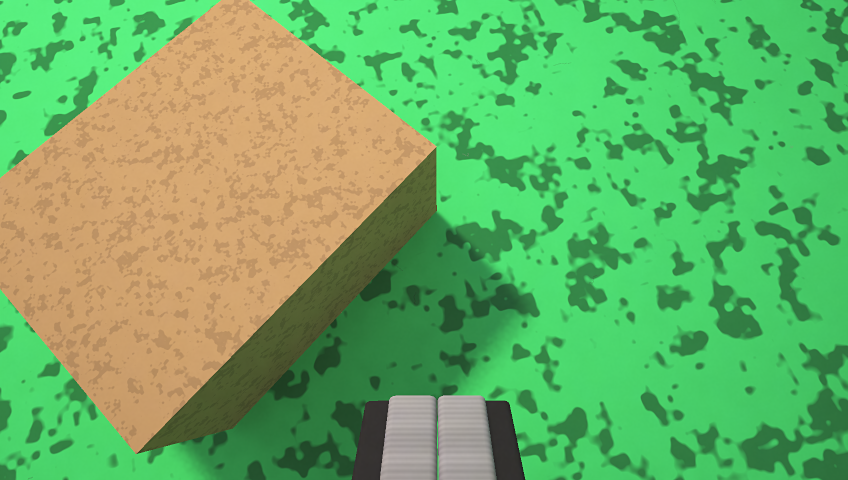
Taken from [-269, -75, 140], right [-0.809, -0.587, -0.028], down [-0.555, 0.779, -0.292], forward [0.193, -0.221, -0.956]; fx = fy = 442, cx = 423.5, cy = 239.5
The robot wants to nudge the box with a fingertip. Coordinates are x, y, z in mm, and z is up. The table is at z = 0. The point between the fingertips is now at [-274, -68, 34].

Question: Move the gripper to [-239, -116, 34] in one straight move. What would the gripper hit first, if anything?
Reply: The box

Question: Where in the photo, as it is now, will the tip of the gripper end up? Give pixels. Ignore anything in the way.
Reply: [435, 174]

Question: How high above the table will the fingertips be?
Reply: 34 mm

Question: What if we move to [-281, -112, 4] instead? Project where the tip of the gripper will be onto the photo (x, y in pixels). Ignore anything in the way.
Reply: [540, 298]
